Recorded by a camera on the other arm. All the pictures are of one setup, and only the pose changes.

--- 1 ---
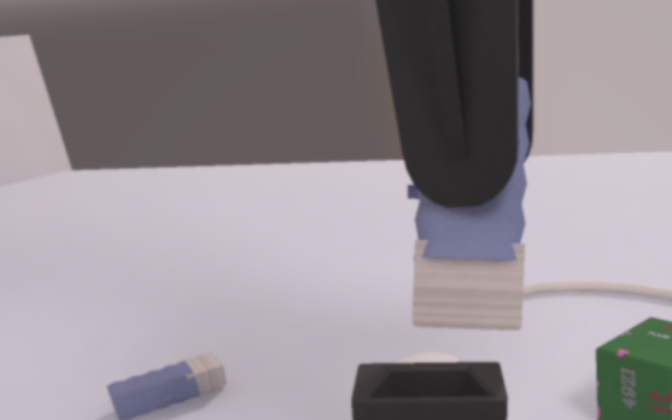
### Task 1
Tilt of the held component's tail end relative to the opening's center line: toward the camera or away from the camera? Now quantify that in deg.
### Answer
away, 22 deg

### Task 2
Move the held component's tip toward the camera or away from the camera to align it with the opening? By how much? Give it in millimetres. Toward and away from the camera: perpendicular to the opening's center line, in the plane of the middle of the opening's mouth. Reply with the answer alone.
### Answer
toward, 16 mm

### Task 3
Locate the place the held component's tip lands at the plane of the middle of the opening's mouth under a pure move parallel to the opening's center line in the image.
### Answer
(465, 341)

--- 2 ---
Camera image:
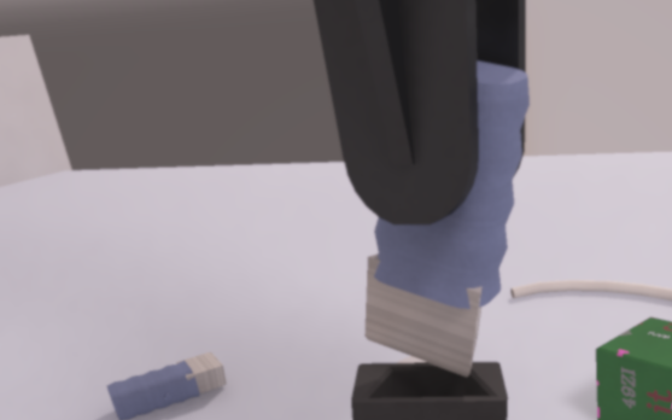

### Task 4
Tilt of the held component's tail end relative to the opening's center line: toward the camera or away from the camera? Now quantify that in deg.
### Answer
toward, 10 deg

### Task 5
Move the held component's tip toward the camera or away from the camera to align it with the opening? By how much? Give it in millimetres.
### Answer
toward, 5 mm

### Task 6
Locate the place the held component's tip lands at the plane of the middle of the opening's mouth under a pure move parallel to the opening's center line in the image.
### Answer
(430, 368)

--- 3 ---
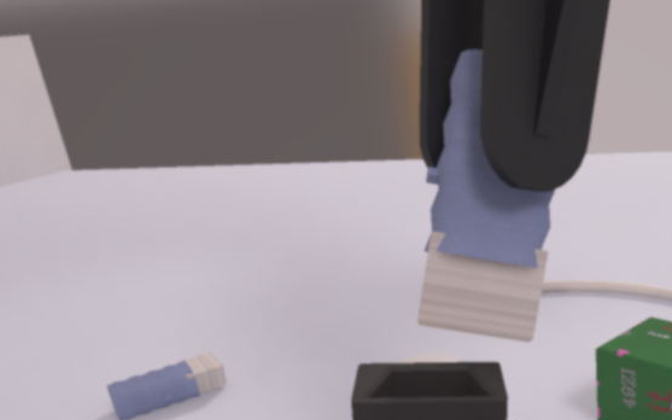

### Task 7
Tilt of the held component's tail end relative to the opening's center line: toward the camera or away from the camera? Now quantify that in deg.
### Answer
away, 18 deg

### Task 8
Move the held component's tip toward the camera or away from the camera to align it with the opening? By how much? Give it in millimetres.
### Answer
toward, 8 mm

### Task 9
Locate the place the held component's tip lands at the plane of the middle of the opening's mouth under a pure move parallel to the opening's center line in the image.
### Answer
(470, 361)

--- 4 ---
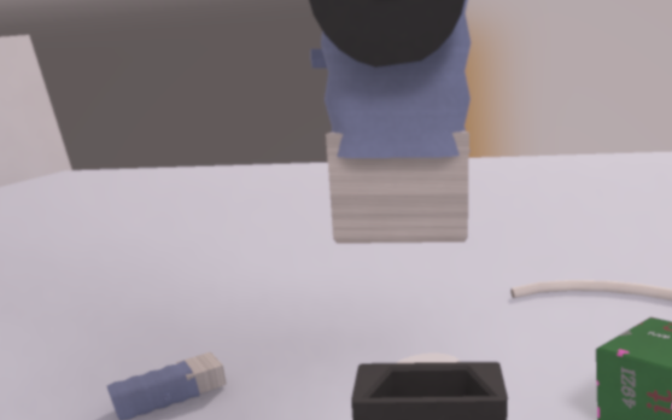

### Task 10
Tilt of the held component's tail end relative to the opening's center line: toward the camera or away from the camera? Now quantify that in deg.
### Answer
toward, 1 deg

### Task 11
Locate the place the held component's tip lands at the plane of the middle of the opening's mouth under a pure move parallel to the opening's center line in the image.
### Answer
(405, 381)

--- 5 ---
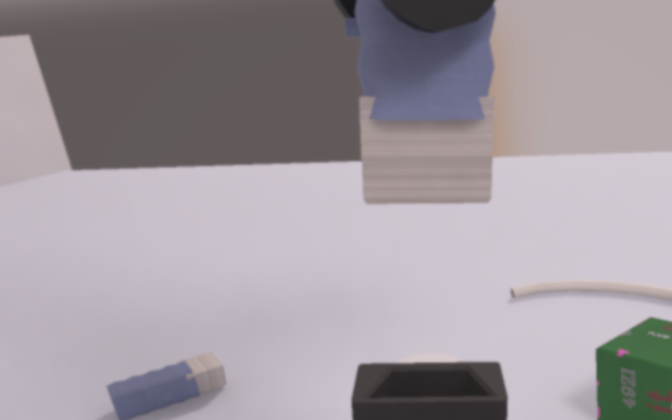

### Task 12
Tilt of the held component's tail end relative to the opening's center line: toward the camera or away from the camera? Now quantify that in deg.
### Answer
away, 2 deg

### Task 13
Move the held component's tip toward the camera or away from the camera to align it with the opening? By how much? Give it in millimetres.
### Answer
toward, 7 mm

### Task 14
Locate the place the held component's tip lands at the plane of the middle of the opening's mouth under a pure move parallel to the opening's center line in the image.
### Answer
(428, 362)

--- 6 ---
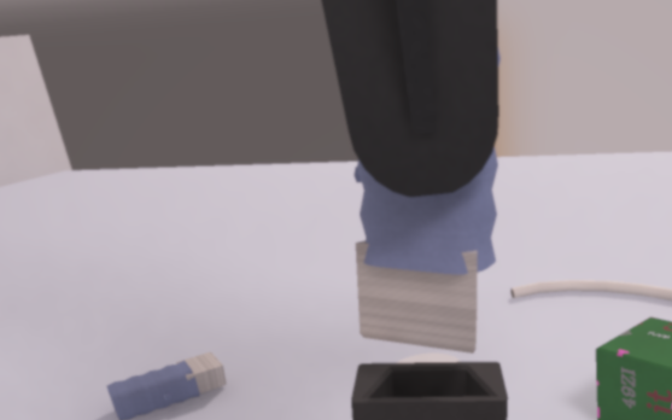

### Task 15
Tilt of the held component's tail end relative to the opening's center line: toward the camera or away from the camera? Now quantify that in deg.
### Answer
away, 1 deg

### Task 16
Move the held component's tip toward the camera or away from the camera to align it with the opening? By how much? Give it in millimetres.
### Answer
0 mm

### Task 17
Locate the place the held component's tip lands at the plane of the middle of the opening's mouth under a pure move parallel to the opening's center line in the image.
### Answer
(430, 380)

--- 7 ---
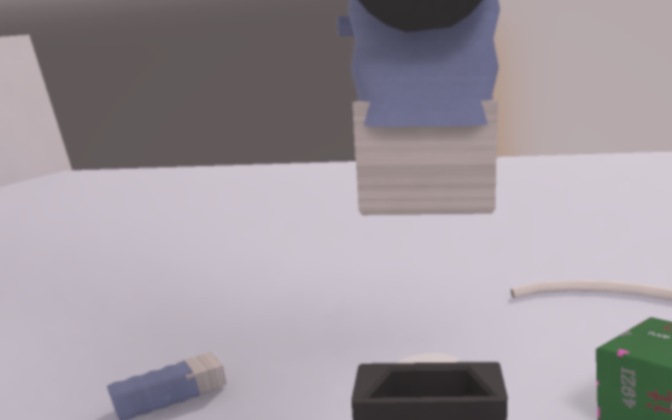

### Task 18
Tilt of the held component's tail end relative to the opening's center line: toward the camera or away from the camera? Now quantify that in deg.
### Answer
0 deg

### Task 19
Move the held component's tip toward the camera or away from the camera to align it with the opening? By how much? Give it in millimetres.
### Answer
0 mm

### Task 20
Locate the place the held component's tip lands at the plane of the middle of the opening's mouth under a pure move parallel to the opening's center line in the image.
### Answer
(429, 380)

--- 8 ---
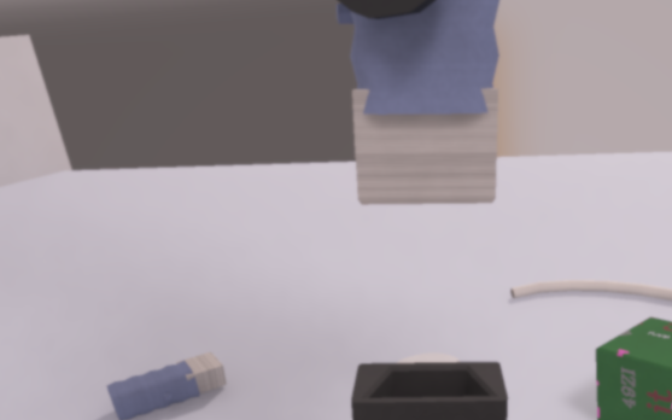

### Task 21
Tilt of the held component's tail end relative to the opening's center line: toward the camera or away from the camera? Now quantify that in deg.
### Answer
0 deg

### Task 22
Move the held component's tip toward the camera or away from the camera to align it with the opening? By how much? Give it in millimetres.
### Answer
0 mm

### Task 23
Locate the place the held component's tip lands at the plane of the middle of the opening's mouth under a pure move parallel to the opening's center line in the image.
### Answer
(429, 380)
